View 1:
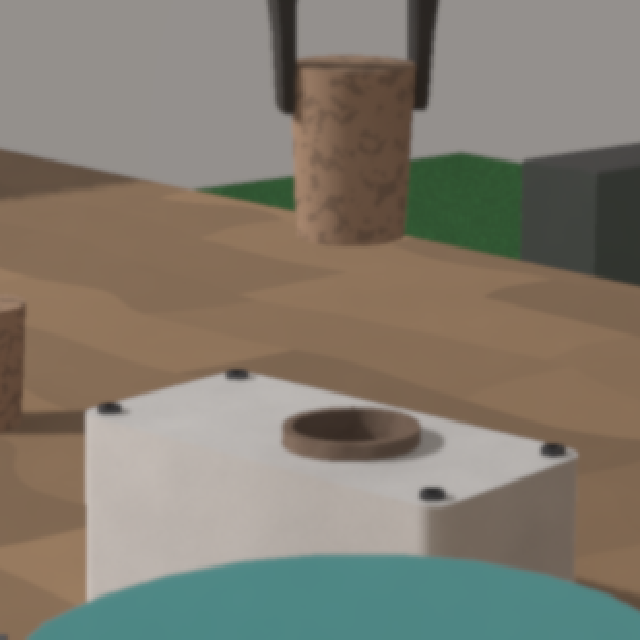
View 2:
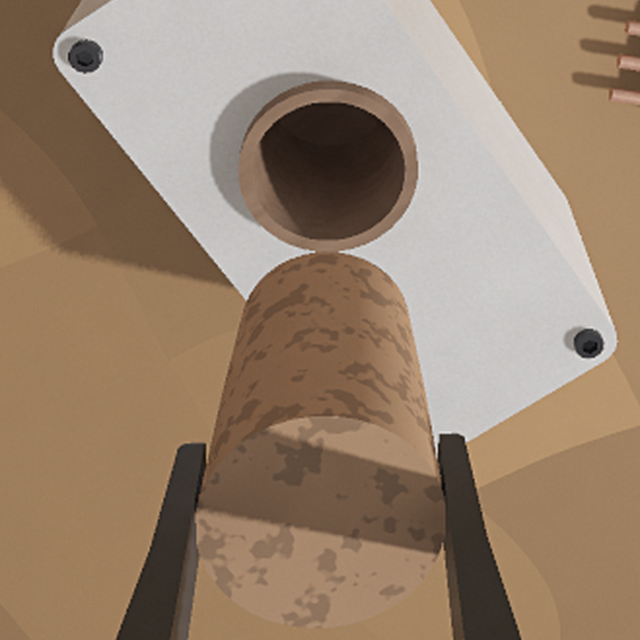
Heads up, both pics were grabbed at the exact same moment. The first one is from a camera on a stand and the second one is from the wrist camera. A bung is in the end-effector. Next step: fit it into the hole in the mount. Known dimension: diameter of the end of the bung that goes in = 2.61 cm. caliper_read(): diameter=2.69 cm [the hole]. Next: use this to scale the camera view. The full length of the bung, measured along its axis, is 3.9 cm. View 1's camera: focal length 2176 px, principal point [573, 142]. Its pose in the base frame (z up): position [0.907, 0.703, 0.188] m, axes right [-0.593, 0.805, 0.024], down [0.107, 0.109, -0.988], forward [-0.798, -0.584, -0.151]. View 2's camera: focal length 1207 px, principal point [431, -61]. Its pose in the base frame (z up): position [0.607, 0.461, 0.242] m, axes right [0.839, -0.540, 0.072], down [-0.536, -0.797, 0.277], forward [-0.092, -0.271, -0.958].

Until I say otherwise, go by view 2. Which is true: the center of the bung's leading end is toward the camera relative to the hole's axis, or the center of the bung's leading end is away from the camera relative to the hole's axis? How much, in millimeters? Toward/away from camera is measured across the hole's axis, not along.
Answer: 2.0 mm away

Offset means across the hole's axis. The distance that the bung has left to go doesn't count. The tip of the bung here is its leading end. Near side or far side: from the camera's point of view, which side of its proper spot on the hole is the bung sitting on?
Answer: Far side

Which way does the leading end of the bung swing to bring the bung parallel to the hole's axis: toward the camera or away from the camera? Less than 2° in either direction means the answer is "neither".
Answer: neither

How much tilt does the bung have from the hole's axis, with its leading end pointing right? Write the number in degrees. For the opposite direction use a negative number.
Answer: 0

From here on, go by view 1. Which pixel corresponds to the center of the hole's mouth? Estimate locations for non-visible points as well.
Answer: [351, 425]

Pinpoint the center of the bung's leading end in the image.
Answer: [350, 234]

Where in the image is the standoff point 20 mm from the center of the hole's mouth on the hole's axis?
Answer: [352, 339]

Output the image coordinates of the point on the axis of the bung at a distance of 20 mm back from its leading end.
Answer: [352, 146]

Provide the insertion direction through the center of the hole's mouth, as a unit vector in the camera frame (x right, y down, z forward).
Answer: [-0.02, 0.99, 0.15]

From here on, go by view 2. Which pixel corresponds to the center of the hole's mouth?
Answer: [328, 172]

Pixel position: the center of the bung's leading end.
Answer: [325, 327]

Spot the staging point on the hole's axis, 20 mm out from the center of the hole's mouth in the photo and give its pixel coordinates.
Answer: [327, 230]

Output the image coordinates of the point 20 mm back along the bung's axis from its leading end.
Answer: [323, 417]

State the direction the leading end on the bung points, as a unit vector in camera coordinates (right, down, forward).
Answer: [-0.07, -0.25, 0.96]

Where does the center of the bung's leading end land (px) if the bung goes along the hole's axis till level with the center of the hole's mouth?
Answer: [328, 182]

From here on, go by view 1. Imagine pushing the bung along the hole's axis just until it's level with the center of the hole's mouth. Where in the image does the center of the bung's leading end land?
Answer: [349, 422]

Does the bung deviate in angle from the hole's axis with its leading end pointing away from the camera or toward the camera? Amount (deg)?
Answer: 1° away
